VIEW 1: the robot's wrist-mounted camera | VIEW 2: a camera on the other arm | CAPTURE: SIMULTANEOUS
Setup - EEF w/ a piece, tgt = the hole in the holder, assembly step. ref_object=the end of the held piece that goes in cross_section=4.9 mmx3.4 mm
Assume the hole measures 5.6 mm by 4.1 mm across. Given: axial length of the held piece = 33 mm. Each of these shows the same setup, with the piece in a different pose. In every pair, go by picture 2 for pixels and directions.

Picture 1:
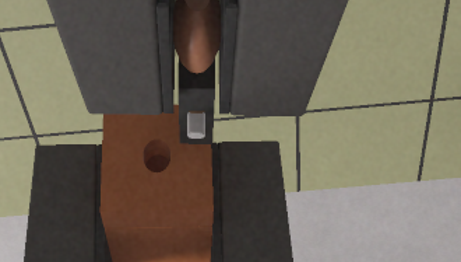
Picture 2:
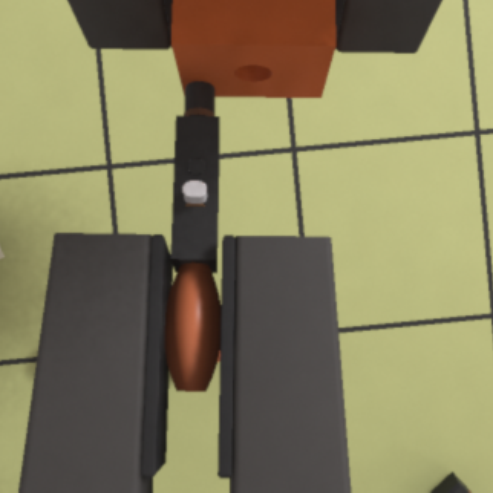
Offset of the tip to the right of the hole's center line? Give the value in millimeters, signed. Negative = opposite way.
-5.8
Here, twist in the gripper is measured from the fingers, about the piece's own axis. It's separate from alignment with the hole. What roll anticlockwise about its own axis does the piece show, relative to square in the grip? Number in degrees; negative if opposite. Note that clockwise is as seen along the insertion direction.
0
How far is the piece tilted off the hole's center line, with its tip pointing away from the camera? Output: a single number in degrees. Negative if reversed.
+3
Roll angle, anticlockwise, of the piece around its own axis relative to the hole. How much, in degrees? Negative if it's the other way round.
-2
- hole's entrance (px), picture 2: (253, 73)

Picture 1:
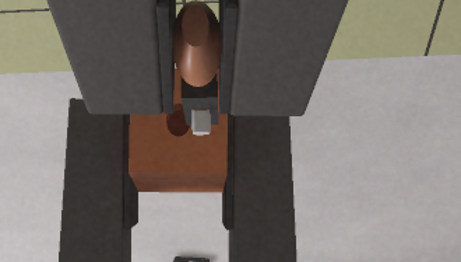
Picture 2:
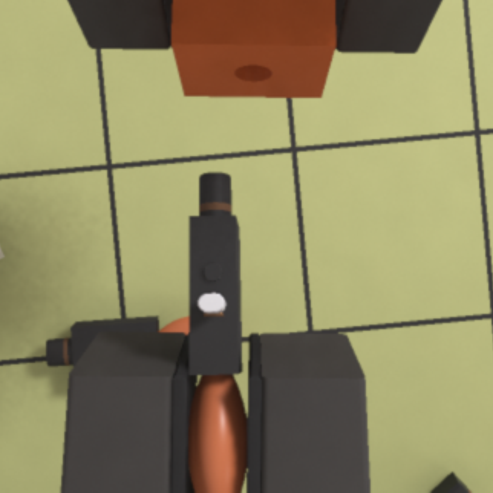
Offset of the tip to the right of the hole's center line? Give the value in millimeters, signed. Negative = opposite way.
-3.9
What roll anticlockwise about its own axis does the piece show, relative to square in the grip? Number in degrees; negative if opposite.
+2
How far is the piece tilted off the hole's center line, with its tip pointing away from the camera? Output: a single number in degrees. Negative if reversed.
0
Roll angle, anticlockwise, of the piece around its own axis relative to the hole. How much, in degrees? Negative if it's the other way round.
+2
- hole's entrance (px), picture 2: (253, 73)

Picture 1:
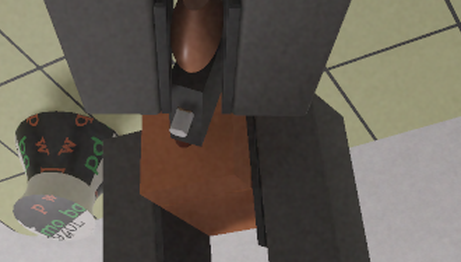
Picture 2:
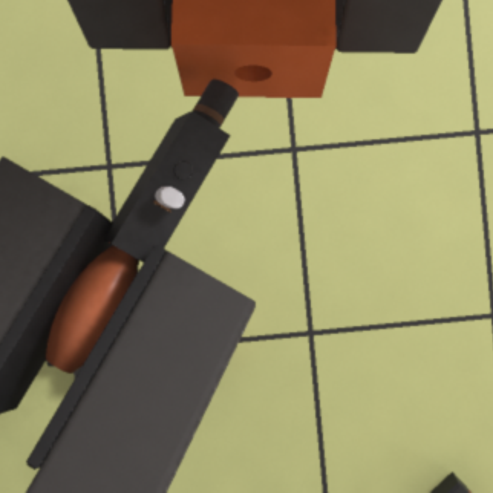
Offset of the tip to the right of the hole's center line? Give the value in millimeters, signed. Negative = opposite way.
-3.0
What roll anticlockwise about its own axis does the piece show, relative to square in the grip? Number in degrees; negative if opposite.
-18
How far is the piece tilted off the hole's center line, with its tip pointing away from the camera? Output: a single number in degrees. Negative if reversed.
-2
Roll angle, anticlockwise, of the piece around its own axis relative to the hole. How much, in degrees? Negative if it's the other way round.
-18
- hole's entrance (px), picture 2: (253, 73)

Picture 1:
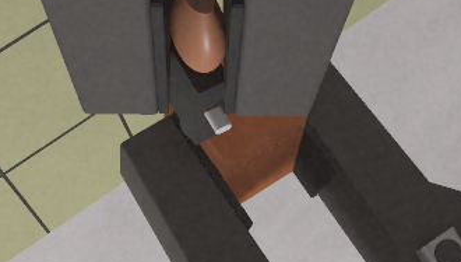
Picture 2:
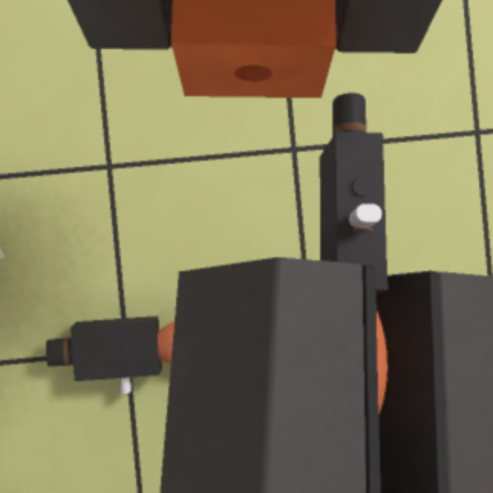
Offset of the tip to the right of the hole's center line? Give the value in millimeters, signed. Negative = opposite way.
+10.1
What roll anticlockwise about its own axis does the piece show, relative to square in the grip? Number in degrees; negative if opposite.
+29
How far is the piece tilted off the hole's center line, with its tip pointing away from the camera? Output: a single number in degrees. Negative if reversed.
+2
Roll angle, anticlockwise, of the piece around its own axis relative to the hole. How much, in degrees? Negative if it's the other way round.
-5
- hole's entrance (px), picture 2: (253, 73)
